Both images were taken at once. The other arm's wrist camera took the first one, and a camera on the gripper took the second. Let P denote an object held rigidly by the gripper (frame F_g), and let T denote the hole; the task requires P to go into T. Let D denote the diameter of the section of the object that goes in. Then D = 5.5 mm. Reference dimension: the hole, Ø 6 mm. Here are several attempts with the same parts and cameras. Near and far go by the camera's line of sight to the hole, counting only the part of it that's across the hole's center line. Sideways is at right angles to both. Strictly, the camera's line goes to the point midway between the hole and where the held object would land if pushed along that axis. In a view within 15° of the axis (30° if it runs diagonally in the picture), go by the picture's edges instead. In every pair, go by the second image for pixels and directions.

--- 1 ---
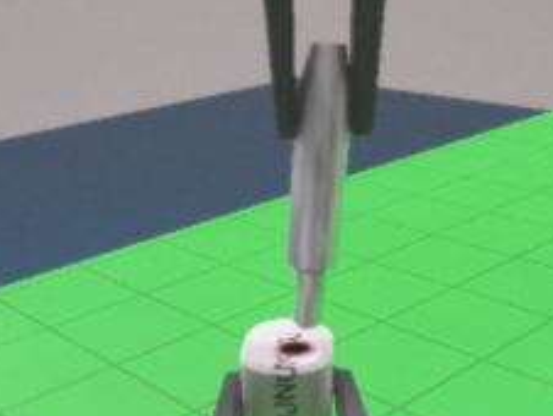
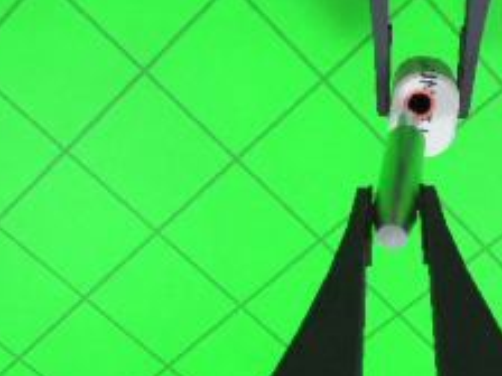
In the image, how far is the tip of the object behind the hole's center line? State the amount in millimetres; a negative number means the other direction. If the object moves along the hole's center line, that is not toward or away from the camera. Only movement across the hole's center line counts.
2.7

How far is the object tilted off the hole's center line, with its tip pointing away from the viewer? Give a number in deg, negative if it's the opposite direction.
-9

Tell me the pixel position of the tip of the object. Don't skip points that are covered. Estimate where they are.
(409, 119)

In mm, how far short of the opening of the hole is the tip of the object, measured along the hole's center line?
3.0 mm

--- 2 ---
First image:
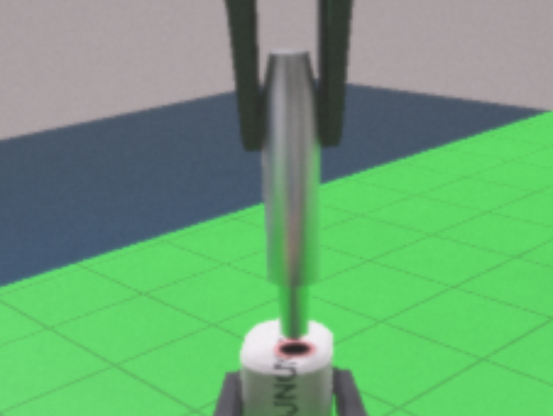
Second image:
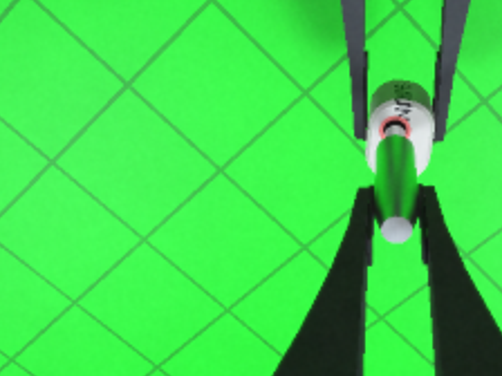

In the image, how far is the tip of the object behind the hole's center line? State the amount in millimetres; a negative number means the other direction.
0.0

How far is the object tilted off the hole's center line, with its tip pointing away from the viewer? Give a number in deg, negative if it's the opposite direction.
0

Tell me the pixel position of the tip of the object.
(395, 134)

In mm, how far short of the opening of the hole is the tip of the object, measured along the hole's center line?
2.6 mm

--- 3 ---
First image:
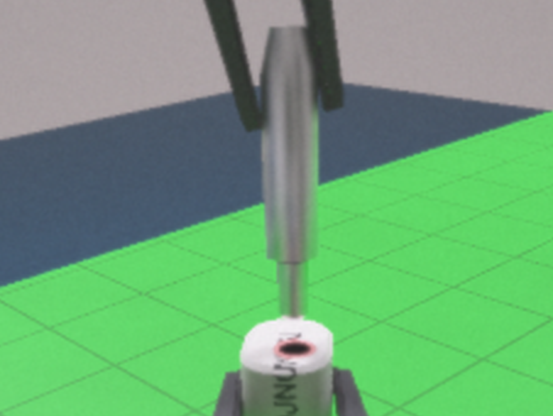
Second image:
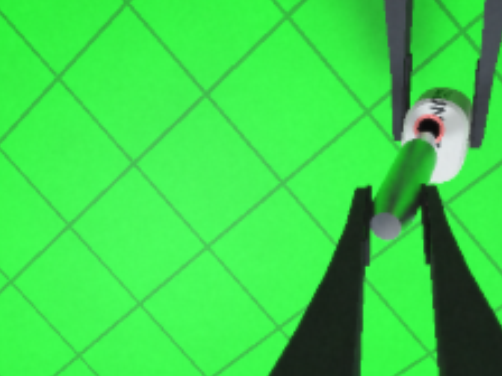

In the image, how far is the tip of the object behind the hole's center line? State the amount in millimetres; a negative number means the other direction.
1.3

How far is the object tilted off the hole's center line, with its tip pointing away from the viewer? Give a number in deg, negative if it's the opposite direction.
-5

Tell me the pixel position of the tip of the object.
(425, 140)

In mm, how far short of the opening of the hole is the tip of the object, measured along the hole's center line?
5.7 mm

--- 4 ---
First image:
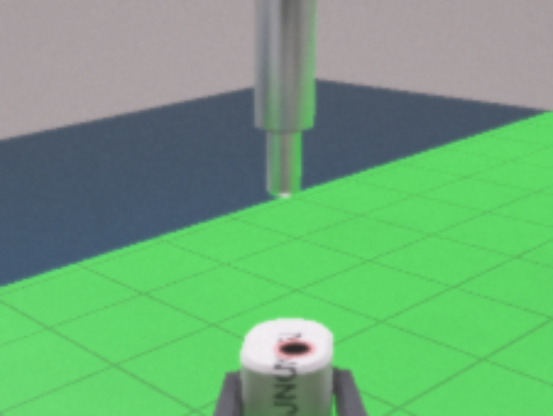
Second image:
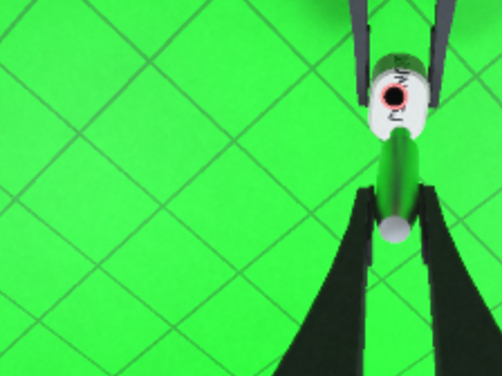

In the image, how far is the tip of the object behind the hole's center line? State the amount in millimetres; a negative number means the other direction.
-0.2

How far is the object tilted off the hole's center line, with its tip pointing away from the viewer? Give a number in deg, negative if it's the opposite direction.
0

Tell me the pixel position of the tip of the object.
(400, 135)

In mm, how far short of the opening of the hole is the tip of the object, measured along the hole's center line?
28.3 mm

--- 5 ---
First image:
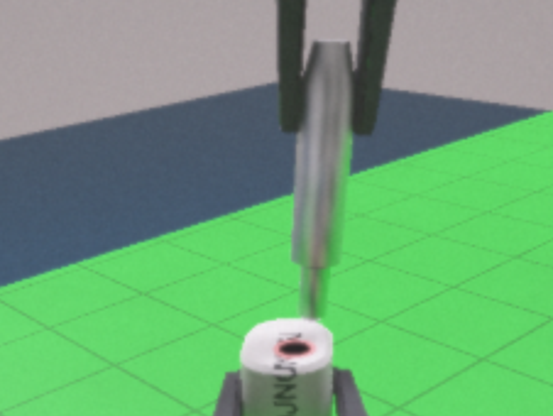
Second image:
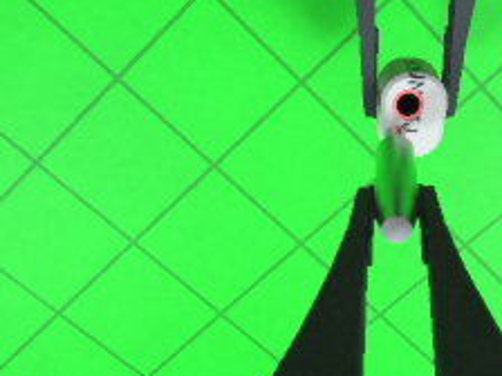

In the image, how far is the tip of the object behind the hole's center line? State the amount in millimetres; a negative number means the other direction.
5.5

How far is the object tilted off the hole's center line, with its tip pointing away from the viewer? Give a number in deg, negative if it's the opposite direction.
-1

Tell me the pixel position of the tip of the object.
(395, 134)

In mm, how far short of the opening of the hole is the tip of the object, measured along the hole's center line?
3.0 mm
